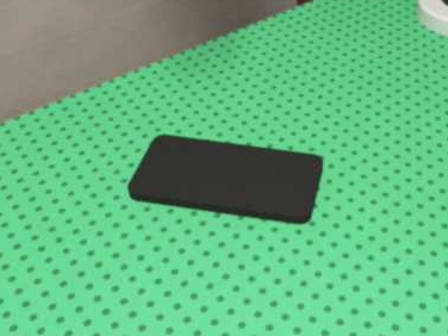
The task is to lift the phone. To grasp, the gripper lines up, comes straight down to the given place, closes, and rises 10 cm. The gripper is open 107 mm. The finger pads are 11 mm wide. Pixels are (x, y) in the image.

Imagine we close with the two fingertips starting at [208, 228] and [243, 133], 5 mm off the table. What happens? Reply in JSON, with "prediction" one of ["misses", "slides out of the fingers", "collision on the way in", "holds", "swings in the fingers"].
{"prediction": "holds"}
